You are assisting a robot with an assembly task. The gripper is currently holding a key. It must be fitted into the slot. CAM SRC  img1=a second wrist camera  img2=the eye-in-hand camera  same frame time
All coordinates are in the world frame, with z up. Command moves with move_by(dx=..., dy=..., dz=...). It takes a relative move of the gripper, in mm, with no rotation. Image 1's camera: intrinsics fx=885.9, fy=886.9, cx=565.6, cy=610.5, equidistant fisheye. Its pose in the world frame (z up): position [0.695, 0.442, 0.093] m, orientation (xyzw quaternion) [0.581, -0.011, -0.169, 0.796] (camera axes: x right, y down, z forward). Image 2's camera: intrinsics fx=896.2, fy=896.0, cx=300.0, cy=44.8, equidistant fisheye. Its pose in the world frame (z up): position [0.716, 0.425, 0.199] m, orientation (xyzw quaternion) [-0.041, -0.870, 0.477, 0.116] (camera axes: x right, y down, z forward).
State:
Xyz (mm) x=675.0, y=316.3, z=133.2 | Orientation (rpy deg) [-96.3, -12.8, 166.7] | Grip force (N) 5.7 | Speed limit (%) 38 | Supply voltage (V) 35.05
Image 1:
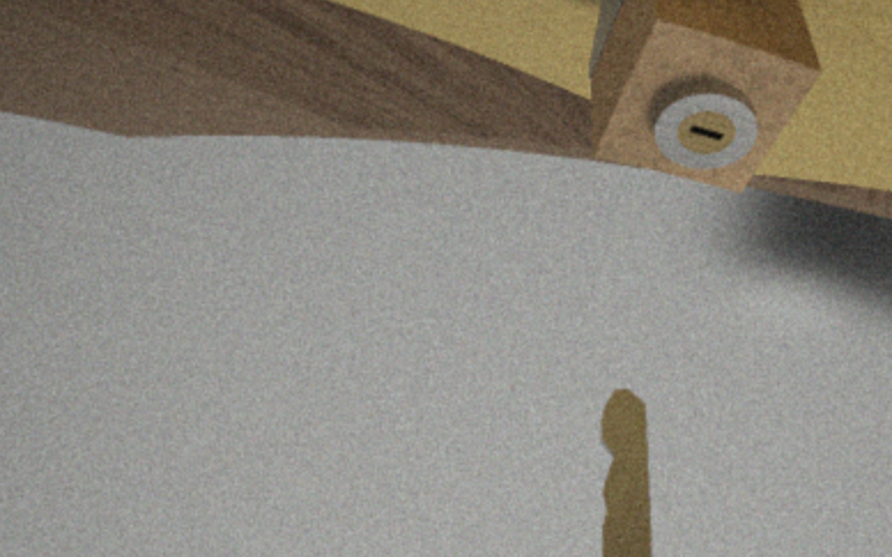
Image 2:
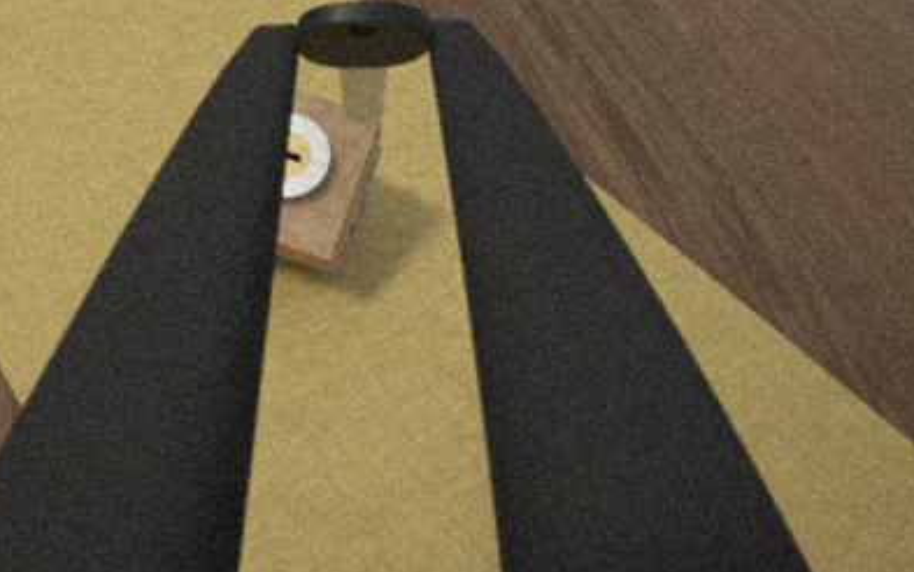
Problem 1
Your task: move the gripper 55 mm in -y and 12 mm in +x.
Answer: move_by(dx=12.0, dy=-55.0, dz=0.0)

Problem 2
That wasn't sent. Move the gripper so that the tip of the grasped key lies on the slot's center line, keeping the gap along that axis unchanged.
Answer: move_by(dx=19.9, dy=-16.6, dz=3.8)
